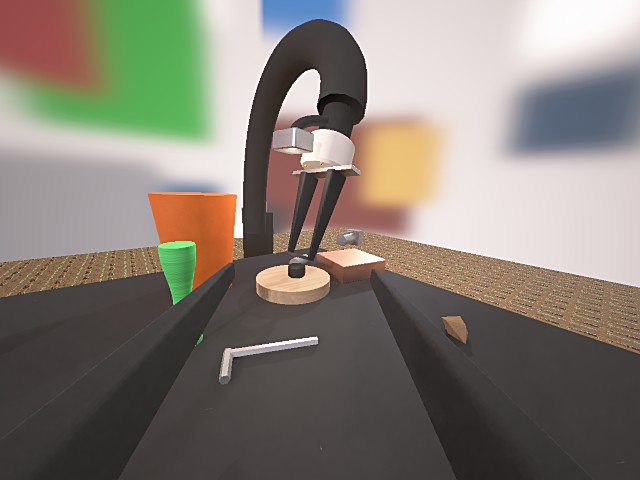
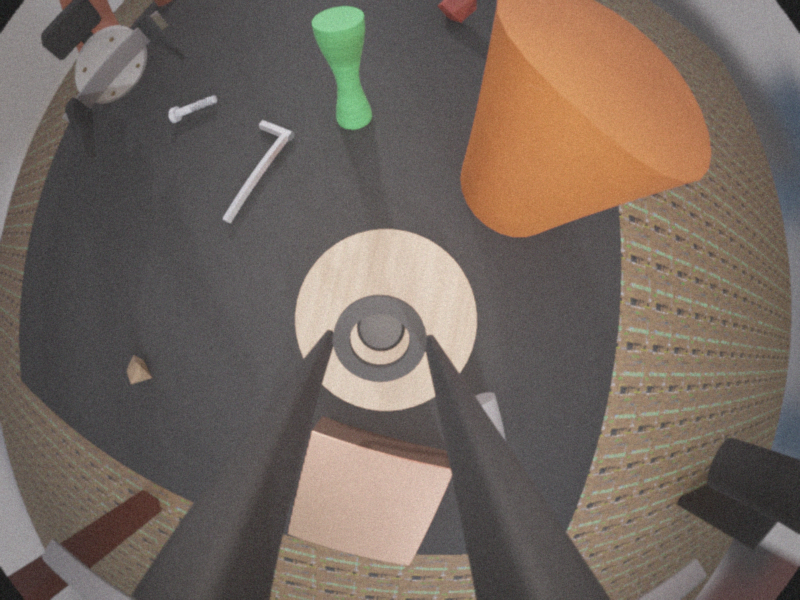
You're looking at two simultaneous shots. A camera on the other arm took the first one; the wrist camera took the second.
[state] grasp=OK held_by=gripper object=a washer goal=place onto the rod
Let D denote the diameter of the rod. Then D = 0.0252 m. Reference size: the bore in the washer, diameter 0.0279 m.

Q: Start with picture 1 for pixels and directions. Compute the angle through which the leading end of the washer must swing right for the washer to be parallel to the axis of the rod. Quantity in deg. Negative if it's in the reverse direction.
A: +15
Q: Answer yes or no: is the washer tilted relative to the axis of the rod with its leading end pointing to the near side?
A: yes
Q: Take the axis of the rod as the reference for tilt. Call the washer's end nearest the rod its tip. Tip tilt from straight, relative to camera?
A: 15° toward the camera.
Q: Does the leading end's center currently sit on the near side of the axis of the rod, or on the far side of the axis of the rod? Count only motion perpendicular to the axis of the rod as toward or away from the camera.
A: far side
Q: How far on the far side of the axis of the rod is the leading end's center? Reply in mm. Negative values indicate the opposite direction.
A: +3.3
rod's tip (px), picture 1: x=296, y=265
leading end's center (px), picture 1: x=299, y=257
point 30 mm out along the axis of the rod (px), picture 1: x=296, y=244
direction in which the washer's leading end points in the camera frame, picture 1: [-0.27, 0.96, -0.07]
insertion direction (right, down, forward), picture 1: [-0.03, 0.98, 0.21]
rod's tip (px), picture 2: x=380, y=327
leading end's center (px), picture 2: x=379, y=338
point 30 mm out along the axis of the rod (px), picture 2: x=378, y=329
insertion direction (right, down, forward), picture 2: [-0.03, 0.06, 1.00]
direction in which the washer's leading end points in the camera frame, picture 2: [-0.04, -0.30, 0.95]
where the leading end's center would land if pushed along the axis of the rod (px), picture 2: x=380, y=337
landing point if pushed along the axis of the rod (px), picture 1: x=299, y=264
